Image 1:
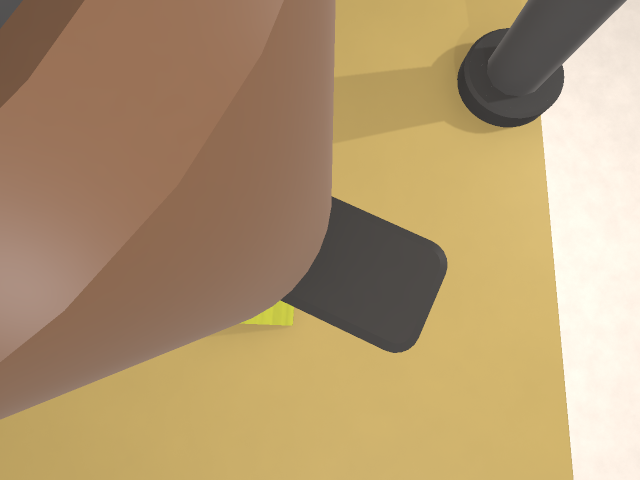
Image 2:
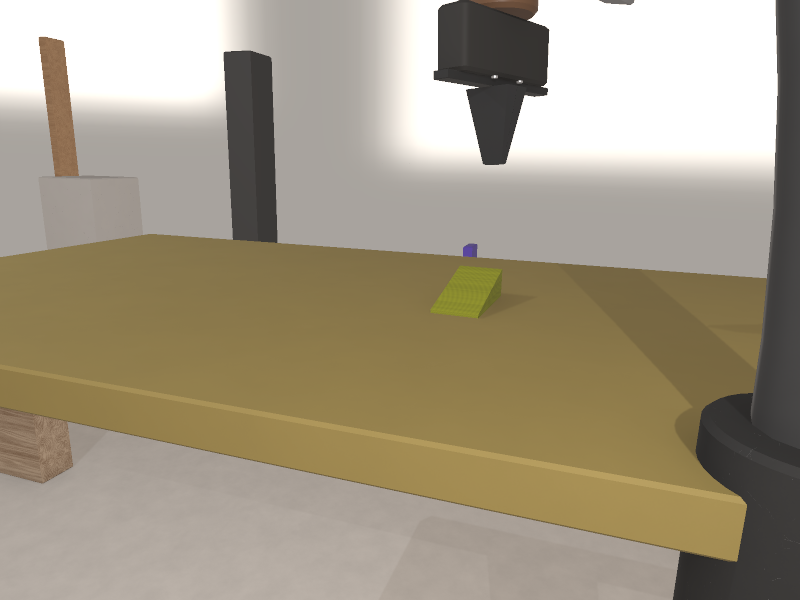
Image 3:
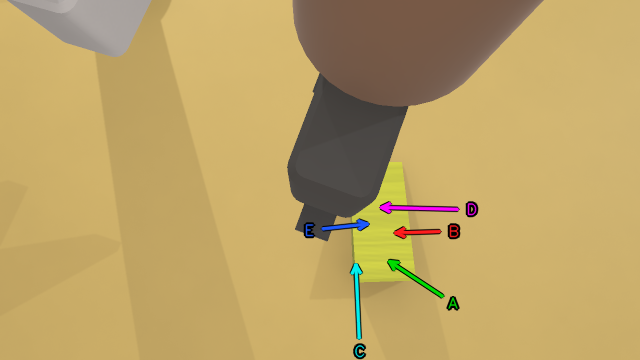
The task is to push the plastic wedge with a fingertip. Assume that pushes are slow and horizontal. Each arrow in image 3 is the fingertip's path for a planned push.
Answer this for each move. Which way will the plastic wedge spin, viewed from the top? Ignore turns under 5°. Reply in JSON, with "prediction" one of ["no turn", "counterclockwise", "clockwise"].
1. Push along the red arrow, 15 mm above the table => {"prediction": "no turn"}
